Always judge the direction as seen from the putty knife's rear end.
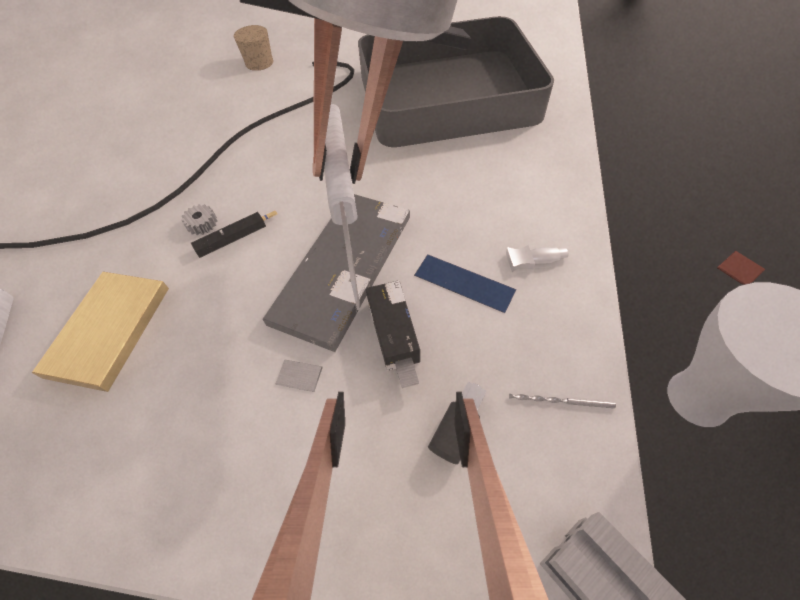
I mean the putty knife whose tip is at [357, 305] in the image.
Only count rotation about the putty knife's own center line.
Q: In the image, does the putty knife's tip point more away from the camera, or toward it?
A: Toward
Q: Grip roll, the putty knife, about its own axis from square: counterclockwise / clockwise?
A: Clockwise
